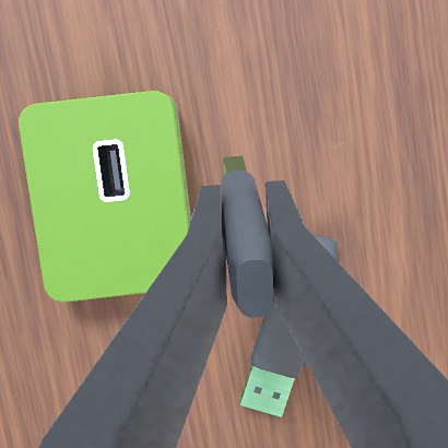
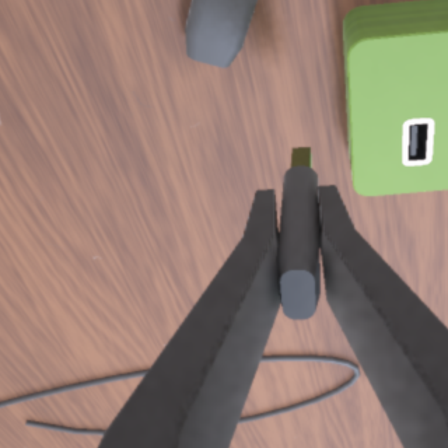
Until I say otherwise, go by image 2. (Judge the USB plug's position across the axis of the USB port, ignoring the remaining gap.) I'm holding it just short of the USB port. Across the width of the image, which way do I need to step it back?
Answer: To the right.
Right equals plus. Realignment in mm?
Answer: 29.1 mm
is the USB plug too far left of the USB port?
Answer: yes
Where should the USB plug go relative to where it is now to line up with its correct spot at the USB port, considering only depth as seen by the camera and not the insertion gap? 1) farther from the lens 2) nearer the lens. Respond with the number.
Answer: 1
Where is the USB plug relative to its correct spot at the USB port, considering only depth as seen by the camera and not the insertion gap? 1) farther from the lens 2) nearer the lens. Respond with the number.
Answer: 2
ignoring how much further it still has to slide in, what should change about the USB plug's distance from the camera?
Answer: make it farther
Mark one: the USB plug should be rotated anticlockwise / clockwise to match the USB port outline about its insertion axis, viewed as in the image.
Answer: anticlockwise
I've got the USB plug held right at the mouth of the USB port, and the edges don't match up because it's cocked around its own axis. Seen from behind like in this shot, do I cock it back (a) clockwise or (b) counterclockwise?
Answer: b
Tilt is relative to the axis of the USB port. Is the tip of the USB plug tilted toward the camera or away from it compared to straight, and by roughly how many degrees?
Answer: Away from the camera, 16°
